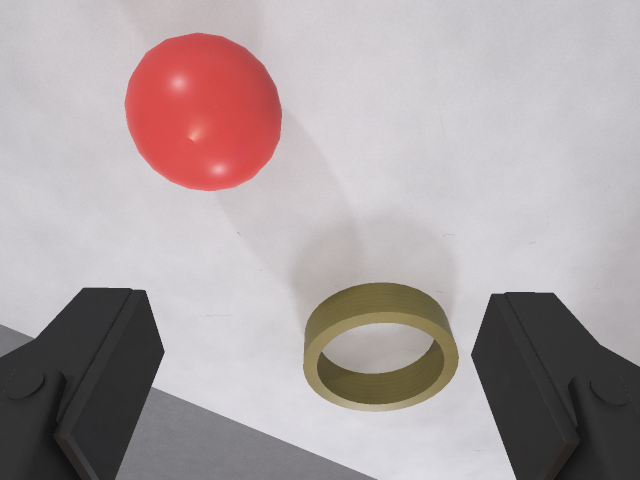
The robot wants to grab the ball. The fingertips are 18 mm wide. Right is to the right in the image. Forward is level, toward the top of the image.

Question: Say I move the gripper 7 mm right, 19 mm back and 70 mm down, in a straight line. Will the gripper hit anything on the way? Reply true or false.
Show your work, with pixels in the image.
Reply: Path of the gripper's tip: (318, 323) to (339, 217)
Height above the table: 125 mm to 56 mm
Nothing is in the way.
Answer: false
